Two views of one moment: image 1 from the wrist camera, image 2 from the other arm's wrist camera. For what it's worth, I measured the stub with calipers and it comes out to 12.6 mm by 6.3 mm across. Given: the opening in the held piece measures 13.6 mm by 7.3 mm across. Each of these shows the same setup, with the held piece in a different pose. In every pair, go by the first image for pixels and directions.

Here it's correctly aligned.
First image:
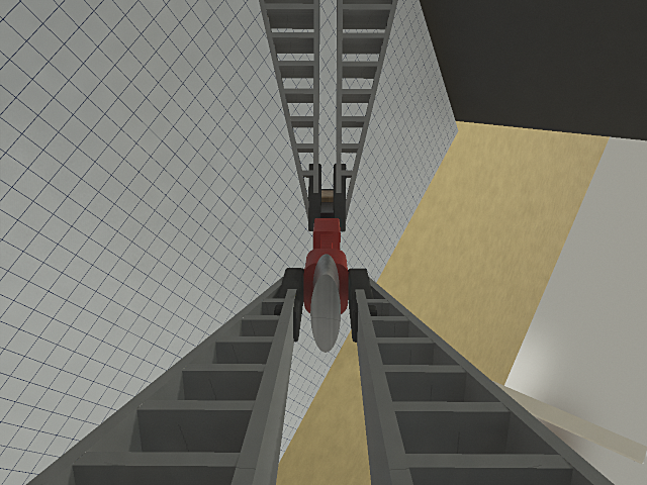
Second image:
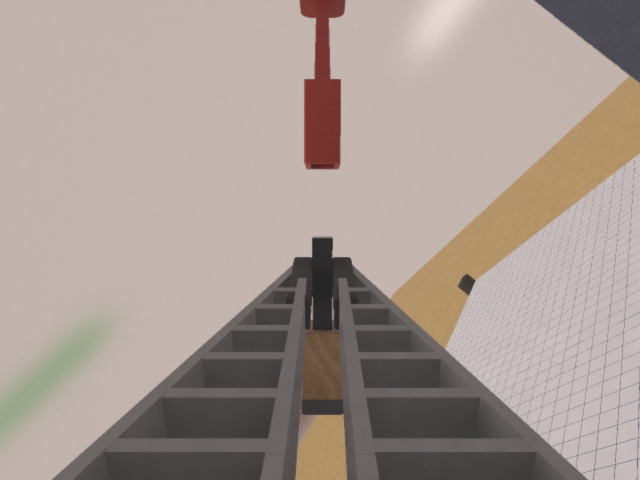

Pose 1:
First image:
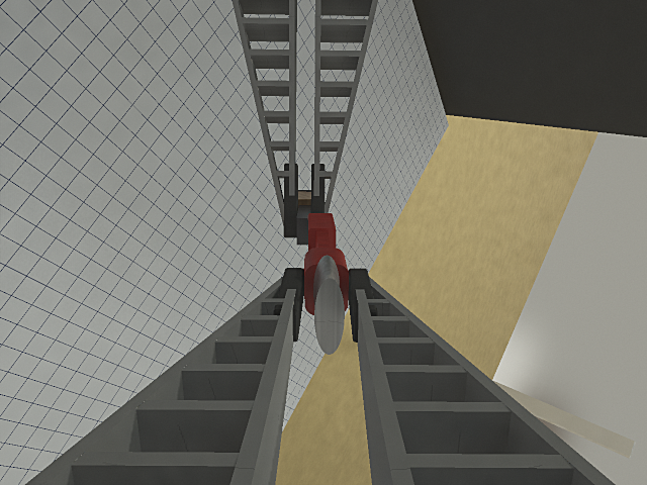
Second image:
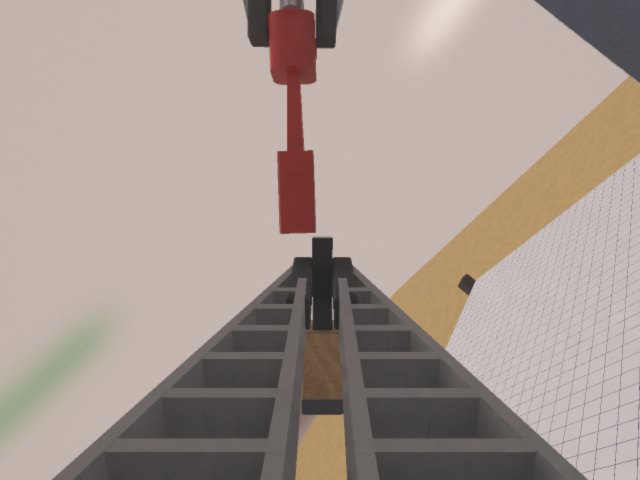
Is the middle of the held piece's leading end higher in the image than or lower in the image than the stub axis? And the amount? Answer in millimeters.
higher, 0.2 mm

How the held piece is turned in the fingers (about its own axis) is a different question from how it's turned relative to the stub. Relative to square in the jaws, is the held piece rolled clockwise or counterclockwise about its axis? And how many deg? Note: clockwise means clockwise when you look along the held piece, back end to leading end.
clockwise, 0.1°

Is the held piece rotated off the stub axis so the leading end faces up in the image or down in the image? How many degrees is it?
up, 1.3°

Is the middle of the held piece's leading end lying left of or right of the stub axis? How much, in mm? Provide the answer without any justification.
right, 7.6 mm

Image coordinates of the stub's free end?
[303, 231]

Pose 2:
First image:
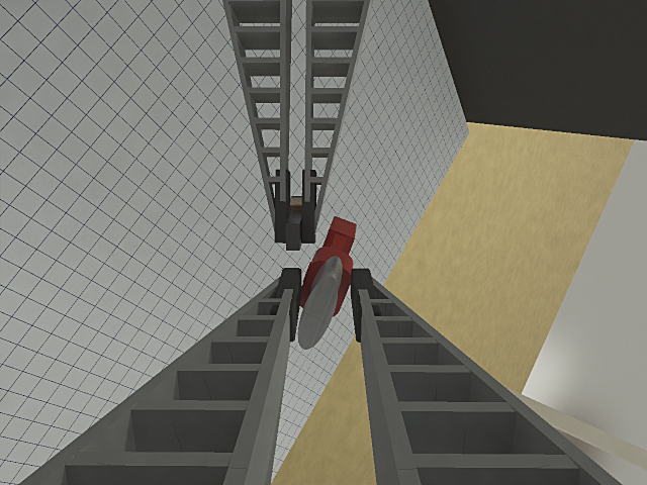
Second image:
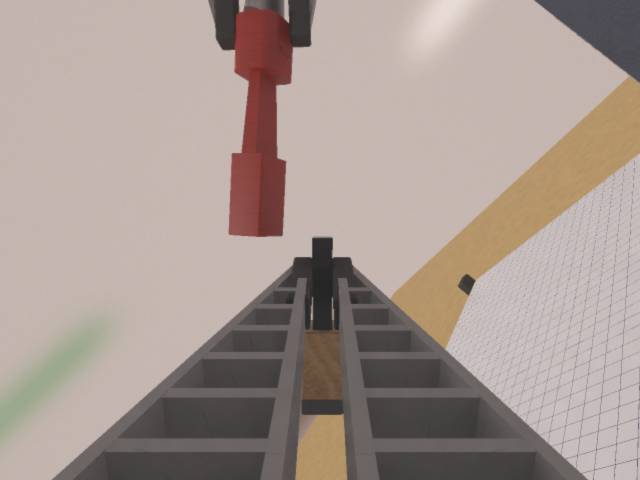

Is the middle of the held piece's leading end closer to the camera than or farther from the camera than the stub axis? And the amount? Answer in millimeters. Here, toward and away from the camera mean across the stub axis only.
closer, 5.5 mm

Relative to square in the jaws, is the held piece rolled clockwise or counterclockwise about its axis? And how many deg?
clockwise, 19.7°

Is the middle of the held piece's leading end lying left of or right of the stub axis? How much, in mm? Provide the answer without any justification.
right, 20.3 mm

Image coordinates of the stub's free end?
[292, 237]
